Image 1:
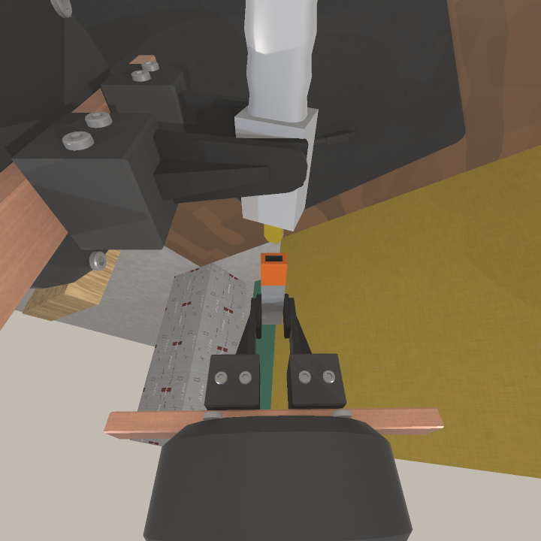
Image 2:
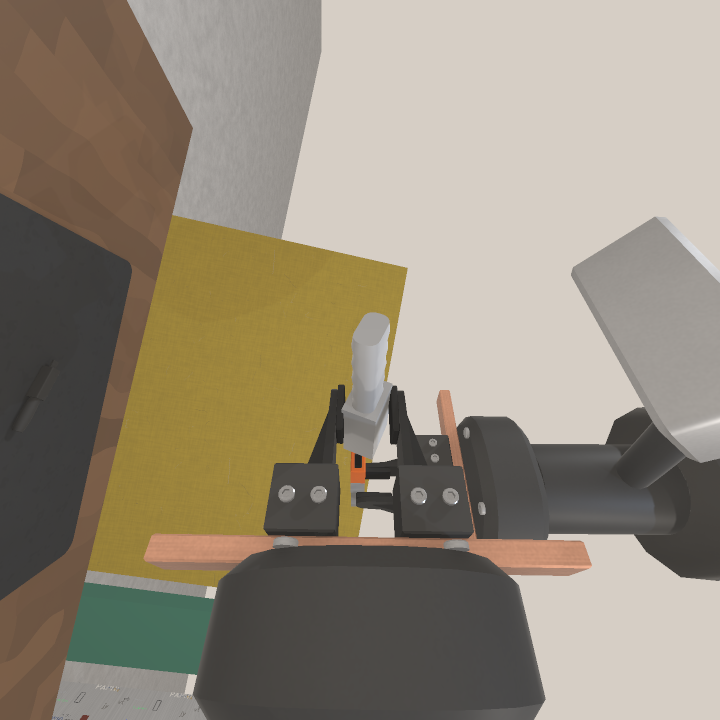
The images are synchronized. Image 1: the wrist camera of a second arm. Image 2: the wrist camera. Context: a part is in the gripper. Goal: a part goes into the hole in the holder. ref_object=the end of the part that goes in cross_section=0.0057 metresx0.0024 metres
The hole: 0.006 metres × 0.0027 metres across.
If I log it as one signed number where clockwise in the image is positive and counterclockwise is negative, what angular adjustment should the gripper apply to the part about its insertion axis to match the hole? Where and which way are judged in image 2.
-22.0°
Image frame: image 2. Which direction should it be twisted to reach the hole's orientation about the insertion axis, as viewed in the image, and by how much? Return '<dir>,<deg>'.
counterclockwise,22.0
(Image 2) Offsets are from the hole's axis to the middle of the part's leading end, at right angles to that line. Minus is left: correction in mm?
-2.6 mm
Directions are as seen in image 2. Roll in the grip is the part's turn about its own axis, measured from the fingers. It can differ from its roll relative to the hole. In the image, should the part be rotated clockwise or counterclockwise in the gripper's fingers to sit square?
counterclockwise
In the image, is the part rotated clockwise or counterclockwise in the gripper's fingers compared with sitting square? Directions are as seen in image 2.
clockwise
